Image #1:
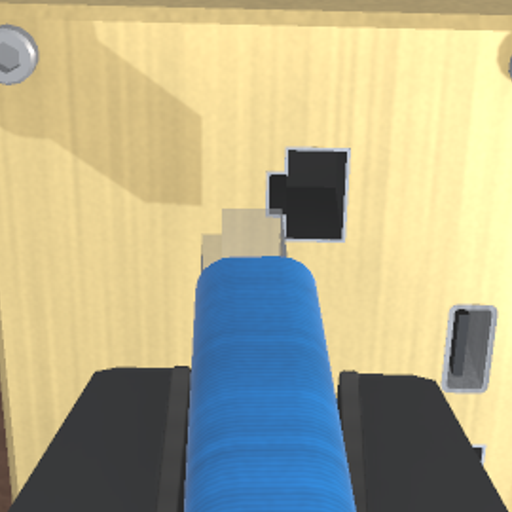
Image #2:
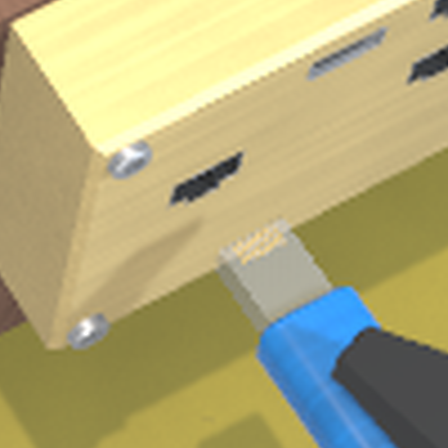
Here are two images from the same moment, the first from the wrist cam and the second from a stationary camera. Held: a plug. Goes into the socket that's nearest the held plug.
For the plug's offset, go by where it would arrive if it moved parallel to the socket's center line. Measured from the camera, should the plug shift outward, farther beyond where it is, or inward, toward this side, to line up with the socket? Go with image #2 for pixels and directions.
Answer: Inward
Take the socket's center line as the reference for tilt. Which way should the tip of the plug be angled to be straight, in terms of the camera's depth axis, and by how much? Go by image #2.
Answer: Toward the camera, 3°
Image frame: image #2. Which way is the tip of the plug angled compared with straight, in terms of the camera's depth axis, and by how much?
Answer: Away from the camera, 3°
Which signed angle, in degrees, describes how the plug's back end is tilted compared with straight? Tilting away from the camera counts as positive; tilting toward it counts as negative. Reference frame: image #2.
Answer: -3°
